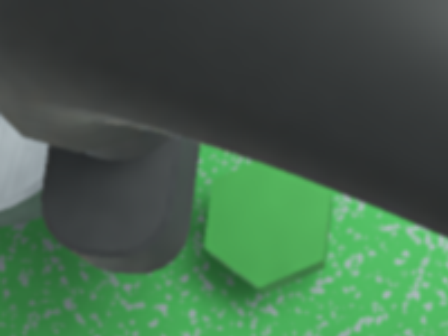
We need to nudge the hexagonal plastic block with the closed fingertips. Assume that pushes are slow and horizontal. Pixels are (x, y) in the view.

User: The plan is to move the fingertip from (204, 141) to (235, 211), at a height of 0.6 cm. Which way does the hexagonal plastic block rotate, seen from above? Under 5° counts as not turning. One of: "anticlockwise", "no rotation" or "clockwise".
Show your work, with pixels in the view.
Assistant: In the view, it goes mostly down.
The center of mass is at (270, 224).
The push's line passes left of the center of mass.
Pushing down, left of the center of mass, turns it counterclockwise.
Answer: anticlockwise
